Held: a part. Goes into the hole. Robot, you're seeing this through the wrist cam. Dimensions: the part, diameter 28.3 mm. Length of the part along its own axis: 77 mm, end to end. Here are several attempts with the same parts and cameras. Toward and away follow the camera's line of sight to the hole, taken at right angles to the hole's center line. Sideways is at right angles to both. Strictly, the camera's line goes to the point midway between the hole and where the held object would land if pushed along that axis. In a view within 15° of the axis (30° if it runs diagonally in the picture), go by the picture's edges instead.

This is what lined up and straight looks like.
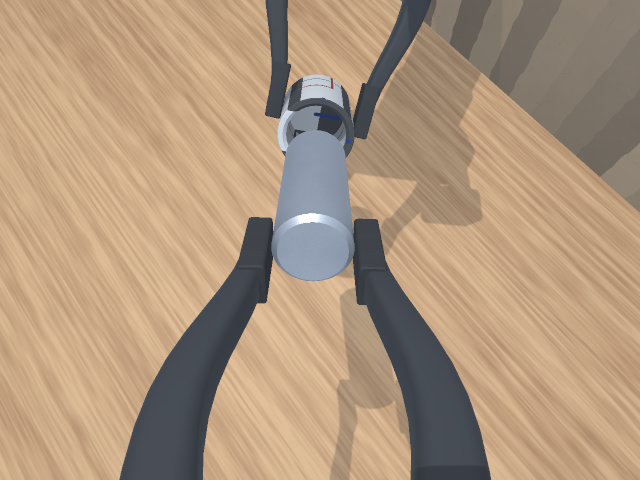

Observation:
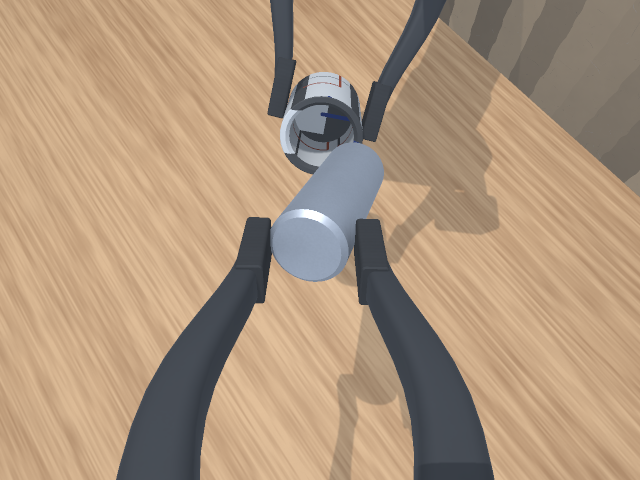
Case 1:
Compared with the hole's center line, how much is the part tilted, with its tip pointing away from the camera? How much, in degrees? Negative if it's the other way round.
5
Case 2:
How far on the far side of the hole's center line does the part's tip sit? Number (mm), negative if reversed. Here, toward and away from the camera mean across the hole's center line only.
11.6
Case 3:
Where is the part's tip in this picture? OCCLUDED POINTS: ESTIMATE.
(355, 170)
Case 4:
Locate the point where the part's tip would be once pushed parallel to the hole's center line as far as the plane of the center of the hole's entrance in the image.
(354, 160)

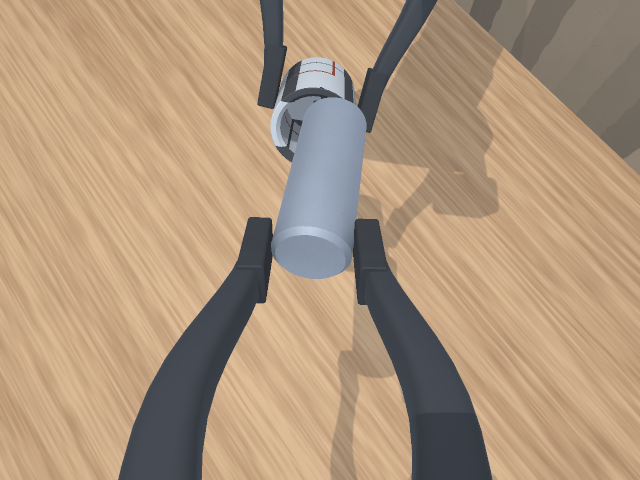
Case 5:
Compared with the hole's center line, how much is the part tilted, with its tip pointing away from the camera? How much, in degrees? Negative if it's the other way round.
-12
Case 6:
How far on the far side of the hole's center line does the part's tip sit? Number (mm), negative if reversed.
-6.5
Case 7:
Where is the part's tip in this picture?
(335, 122)
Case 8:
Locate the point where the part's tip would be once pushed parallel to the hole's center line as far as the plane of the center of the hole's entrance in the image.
(335, 118)

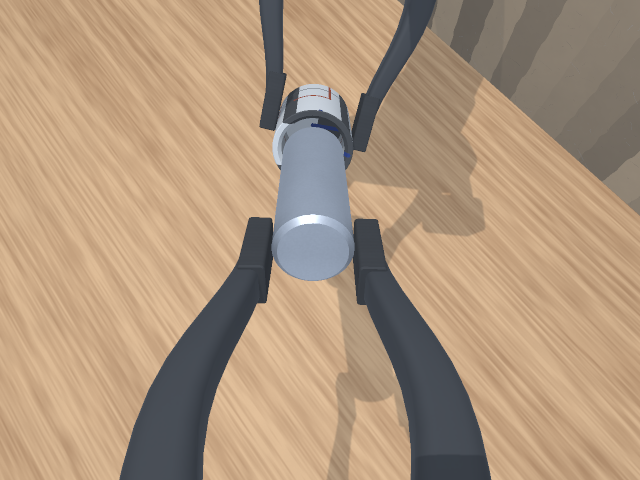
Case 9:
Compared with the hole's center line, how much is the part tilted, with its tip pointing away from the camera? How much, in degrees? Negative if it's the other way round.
-1
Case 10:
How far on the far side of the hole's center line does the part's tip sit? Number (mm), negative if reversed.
-2.9
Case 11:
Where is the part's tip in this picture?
(313, 153)
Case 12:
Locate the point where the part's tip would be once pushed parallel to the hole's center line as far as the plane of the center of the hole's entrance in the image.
(313, 144)

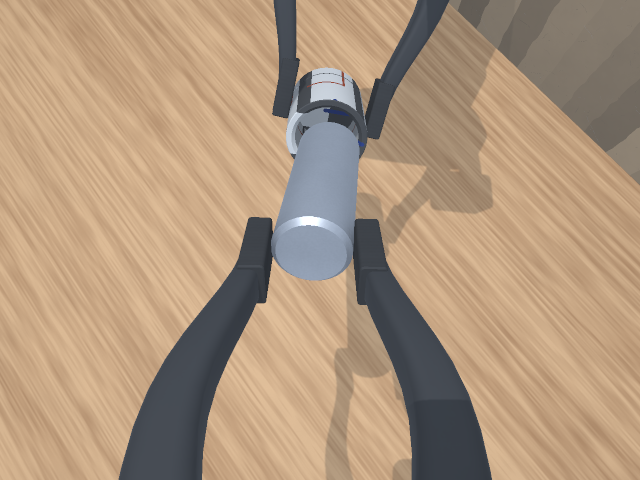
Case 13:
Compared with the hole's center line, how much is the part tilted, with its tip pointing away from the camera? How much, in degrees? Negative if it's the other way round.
1
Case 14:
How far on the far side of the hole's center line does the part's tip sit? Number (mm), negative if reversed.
-1.8
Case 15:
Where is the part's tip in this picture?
(329, 148)
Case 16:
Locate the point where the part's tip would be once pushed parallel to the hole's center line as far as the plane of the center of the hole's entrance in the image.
(329, 135)

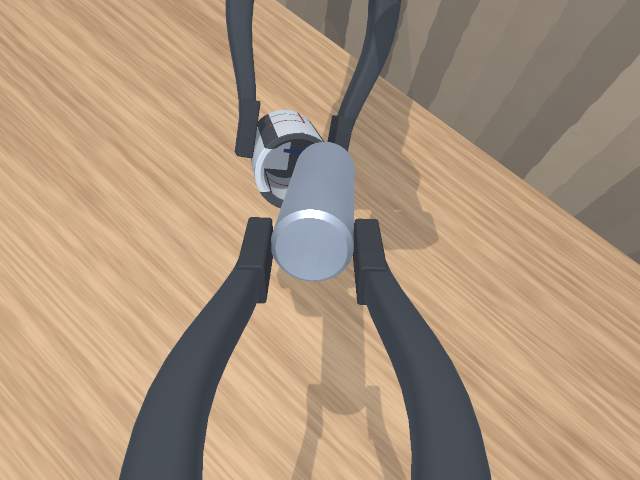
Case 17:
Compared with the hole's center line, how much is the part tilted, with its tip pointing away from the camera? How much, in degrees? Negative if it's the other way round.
8
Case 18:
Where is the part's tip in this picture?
(325, 169)
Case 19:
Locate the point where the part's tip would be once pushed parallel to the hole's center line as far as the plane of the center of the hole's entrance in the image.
(323, 165)

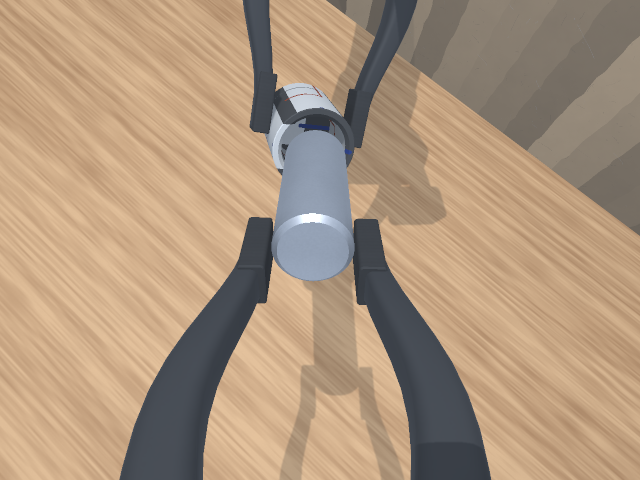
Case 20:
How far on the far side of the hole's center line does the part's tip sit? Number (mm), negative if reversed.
2.0
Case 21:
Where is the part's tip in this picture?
(315, 157)
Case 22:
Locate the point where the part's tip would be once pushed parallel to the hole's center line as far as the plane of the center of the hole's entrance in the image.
(314, 154)
